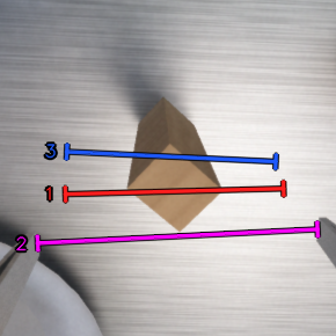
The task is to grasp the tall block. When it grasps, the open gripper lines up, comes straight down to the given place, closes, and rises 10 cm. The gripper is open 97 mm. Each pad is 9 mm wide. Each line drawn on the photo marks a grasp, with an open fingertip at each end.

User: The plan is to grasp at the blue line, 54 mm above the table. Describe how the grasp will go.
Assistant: It's held firmly, and lifts cleanly.
